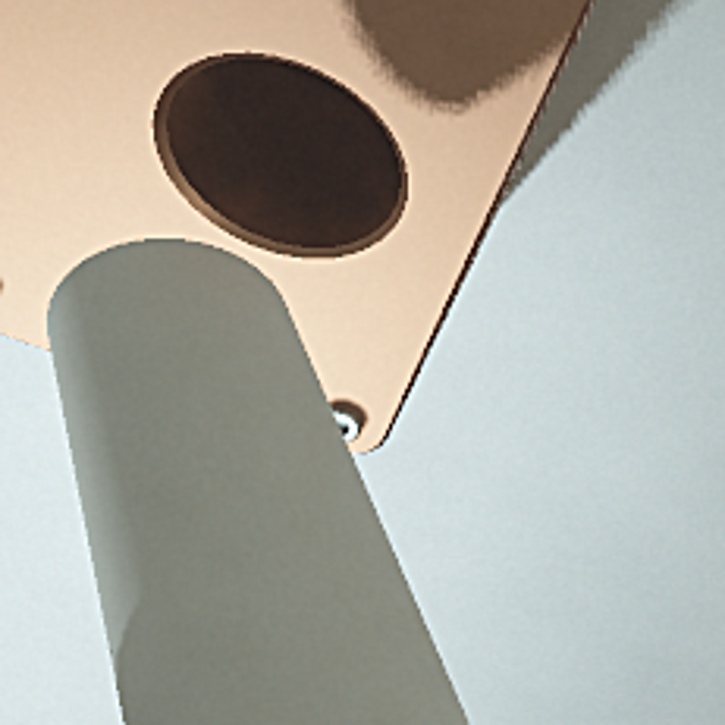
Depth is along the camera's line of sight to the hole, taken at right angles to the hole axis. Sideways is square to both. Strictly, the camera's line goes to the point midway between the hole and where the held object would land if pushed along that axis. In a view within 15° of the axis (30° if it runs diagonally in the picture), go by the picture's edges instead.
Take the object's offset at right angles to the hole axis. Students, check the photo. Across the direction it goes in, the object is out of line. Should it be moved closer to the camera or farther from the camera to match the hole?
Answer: Closer

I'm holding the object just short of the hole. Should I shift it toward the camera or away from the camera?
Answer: I should shift it toward the camera.

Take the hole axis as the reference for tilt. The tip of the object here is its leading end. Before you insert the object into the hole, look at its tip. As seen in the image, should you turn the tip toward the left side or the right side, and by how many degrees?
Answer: The right side, 18 degrees
